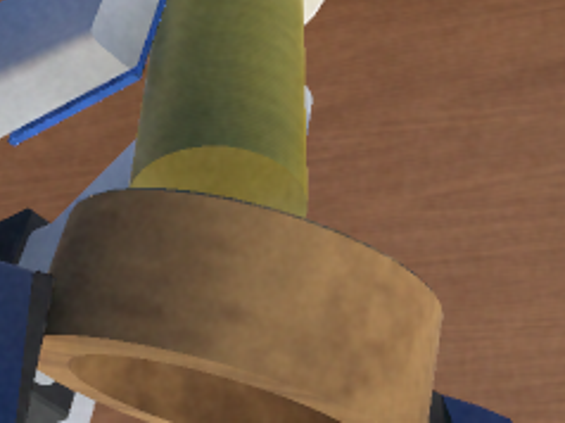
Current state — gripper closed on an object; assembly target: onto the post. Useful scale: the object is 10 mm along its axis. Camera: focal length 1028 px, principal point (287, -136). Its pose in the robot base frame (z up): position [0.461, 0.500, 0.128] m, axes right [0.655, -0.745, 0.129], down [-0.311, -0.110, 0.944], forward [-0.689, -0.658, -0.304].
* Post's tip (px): (217, 207)
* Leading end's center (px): (252, 269)
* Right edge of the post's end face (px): (307, 210)
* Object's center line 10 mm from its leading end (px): (217, 409)
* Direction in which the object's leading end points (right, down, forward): [0.23, -0.76, 0.61]
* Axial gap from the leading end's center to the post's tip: 10.3 mm
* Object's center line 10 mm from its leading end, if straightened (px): (248, 397)
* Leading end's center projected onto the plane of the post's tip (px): (255, 163)

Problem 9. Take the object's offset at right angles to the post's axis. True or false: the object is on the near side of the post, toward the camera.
True

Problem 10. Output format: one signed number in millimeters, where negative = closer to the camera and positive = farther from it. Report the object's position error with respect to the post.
-6.0

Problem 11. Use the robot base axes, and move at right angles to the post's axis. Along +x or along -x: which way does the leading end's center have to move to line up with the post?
-x

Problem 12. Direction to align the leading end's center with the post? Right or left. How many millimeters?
3.2 mm left

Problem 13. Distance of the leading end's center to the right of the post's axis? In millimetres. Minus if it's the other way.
3.2

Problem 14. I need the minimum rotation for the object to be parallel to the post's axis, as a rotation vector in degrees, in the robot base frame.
[-2, 19, -11]

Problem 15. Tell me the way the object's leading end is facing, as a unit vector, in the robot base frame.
[-0.03, -0.49, -0.87]

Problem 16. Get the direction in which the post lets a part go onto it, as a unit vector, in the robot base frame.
[-0.40, -0.48, -0.78]

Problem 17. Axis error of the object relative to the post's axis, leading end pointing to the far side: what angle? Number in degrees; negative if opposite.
-18

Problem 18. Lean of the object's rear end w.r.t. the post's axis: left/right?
Left
